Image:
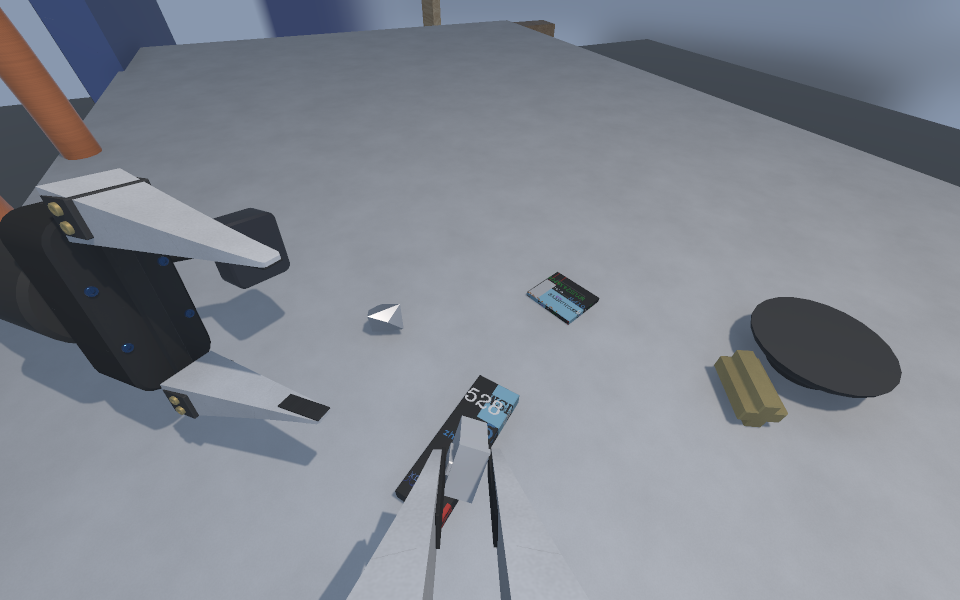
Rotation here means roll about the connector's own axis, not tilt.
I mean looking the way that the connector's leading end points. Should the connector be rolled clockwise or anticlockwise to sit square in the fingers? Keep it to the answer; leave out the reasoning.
anticlockwise
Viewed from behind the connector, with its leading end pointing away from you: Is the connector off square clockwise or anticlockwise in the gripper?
clockwise
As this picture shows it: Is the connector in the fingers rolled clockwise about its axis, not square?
yes
